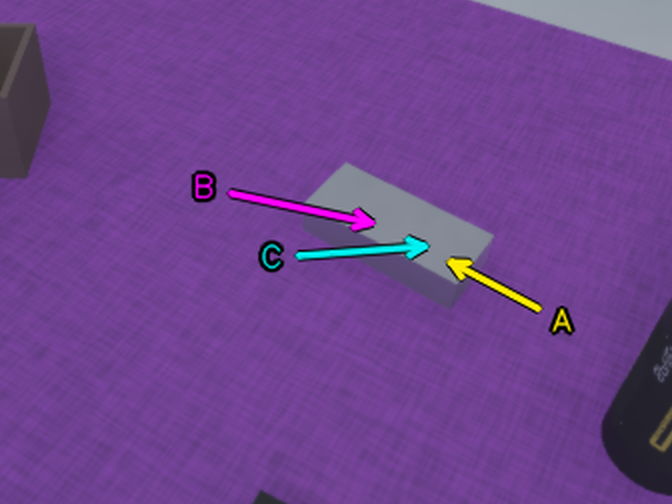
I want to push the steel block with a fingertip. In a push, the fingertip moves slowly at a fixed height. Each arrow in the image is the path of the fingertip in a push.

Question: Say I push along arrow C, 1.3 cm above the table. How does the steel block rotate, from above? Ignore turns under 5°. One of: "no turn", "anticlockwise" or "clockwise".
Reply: anticlockwise
